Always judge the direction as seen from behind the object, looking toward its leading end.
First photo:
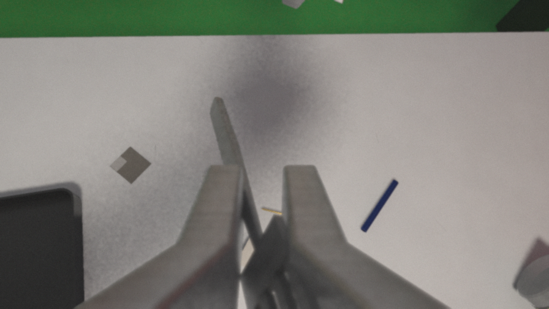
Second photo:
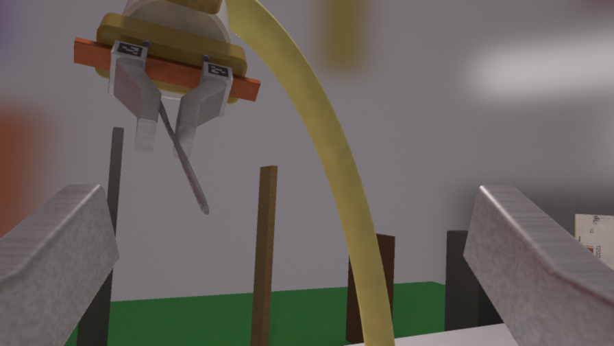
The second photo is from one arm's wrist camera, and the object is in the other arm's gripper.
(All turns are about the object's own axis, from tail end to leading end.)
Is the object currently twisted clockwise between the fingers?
yes
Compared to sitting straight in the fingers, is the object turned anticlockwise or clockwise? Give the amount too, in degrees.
clockwise, 24 degrees
